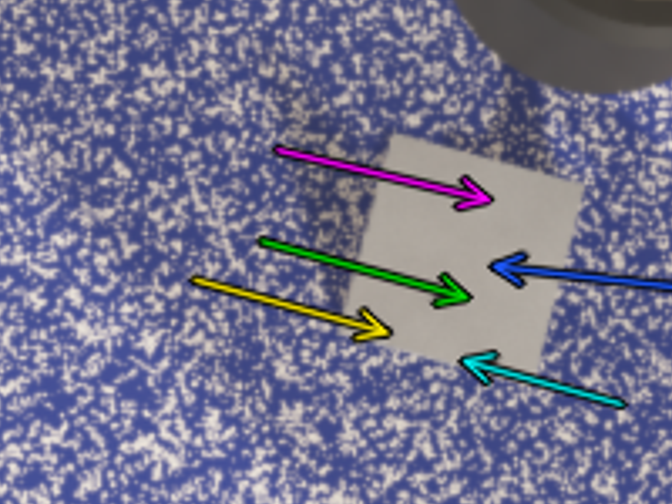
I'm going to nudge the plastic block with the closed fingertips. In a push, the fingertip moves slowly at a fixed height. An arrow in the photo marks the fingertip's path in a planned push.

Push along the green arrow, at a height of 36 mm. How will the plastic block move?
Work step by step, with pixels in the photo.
The push goes from (261, 241) to (466, 297).
In the photo, it goes mostly right.
The center of mass is at (455, 262).
The push's line passes below the center of mass.
Pushing right, below the center of mass, turns it counterclockwise.
Answer: It slides, and turns counterclockwise by about 30° (seen from above).
